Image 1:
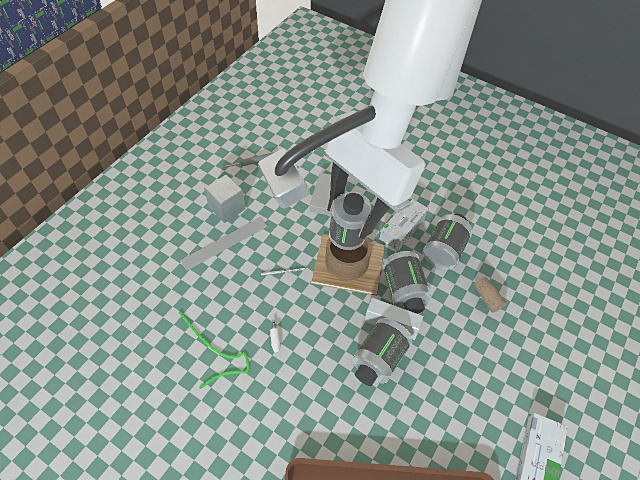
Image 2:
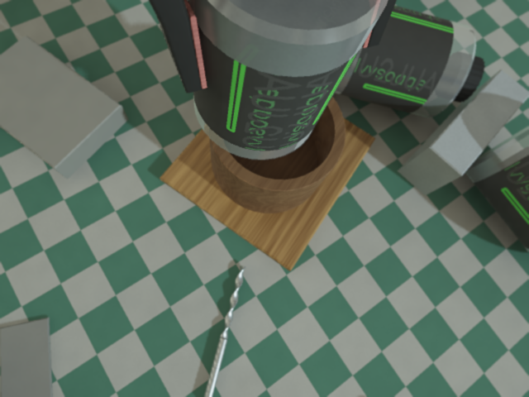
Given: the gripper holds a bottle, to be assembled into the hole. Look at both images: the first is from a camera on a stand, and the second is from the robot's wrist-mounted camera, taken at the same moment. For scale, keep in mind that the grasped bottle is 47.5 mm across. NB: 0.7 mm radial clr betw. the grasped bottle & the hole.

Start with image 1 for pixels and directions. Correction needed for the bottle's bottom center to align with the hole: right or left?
Right

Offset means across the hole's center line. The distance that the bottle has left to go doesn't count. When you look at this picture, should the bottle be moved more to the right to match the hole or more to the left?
right
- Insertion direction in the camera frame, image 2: [-0.10, 0.30, 0.95]
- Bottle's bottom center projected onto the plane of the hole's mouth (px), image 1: [346, 240]
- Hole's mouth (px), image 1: [349, 246]
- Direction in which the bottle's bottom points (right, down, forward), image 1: [-0.06, 0.53, 0.85]

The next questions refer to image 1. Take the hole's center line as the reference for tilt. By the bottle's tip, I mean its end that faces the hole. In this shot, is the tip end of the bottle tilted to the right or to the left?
It's tilted to the left.

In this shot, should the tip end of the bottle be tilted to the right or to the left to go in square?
It should be tilted to the right.
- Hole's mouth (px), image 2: [278, 125]
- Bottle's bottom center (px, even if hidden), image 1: [347, 234]

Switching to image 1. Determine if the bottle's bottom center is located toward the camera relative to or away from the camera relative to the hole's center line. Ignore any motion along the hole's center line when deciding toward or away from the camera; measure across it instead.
Away

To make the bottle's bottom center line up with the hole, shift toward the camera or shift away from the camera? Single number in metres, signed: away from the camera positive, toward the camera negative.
-0.0099

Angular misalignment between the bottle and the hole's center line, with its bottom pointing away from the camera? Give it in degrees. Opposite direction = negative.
+2

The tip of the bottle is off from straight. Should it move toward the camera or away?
toward
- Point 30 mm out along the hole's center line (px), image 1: [350, 233]
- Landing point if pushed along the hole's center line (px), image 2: [253, 121]
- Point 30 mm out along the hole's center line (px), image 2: [292, 82]
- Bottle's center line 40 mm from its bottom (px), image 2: [275, 26]
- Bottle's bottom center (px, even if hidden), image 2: [256, 105]

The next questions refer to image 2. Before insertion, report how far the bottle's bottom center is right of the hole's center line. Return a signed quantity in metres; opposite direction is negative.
-0.0108

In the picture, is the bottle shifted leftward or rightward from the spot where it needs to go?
It's shifted leftward.
